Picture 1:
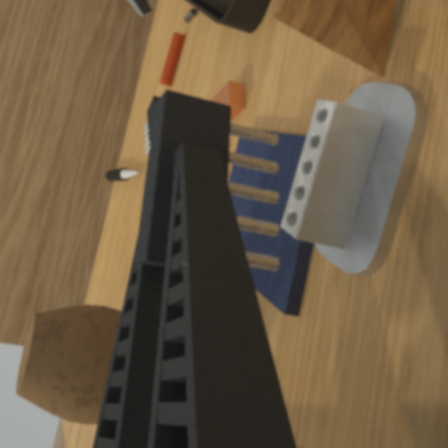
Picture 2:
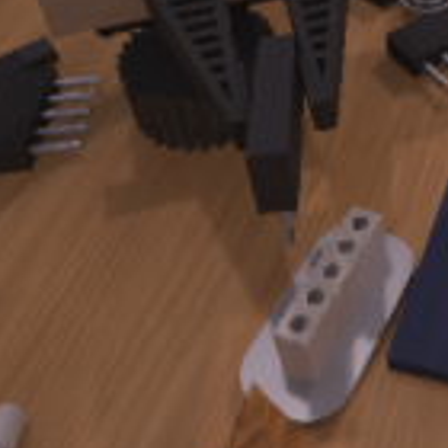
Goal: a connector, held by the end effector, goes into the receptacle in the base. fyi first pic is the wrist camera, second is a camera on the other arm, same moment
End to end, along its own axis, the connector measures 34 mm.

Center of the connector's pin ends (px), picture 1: (275, 197)
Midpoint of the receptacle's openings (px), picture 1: (306, 166)
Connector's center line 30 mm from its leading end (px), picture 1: (167, 174)
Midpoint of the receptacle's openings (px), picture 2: (330, 270)
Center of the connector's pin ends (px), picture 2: (292, 190)
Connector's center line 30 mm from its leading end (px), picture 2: (274, 103)
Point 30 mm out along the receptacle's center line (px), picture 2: (314, 191)
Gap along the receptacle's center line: 15 mm
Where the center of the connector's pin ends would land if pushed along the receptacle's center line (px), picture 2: (301, 229)
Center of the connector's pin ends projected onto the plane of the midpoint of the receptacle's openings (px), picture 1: (326, 209)
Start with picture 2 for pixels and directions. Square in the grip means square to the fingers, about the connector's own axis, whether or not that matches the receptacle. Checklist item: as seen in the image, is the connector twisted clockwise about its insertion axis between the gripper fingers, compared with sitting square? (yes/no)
Yes
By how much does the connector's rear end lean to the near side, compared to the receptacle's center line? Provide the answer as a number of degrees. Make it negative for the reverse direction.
-0.7
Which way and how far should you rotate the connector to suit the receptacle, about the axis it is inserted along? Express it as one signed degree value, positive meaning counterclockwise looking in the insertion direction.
-28.4°
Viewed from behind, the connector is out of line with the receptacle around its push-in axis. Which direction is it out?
Counterclockwise
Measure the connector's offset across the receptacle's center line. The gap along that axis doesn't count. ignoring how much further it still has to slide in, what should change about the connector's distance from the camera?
make it closer
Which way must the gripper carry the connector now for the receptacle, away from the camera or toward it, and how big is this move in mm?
Toward the camera, 15 mm.
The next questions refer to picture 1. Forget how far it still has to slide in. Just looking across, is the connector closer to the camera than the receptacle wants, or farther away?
closer
